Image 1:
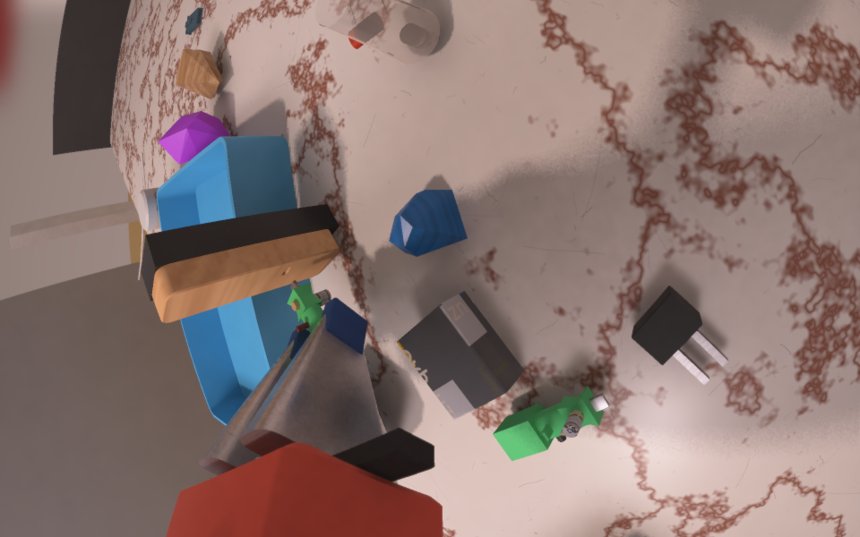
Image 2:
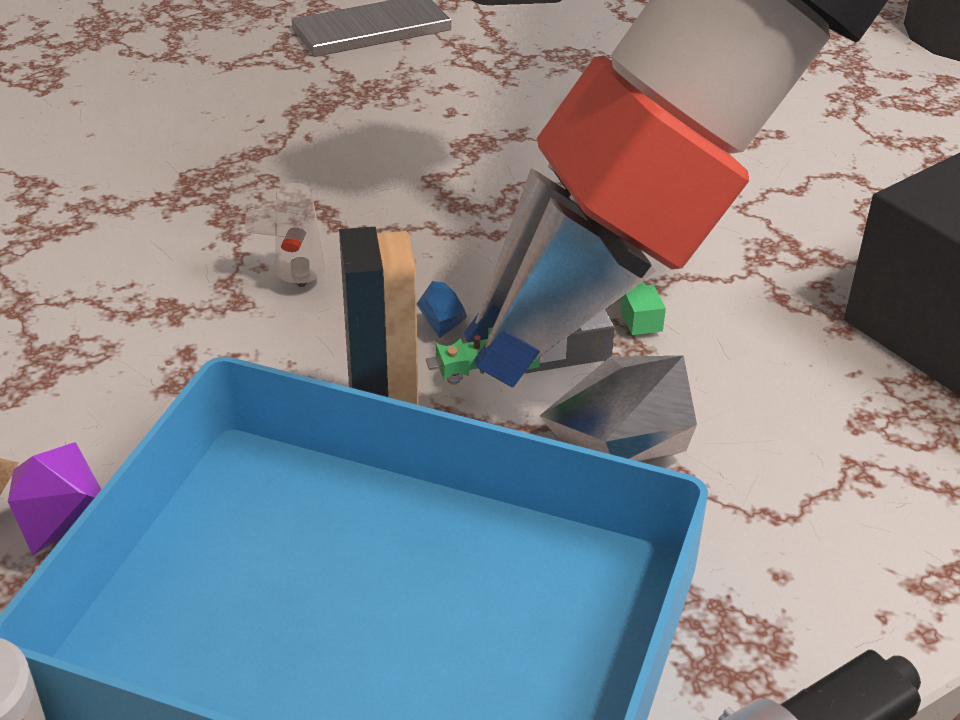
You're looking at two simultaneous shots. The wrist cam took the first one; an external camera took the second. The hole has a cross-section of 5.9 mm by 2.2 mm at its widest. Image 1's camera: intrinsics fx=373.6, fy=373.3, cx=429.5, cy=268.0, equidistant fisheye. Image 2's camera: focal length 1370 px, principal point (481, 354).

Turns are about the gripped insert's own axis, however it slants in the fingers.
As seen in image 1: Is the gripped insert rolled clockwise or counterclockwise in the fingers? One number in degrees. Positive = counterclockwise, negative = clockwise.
20
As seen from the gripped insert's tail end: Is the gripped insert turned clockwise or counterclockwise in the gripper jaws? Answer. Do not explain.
counterclockwise
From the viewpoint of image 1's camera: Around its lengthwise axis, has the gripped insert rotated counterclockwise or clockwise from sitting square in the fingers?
counterclockwise
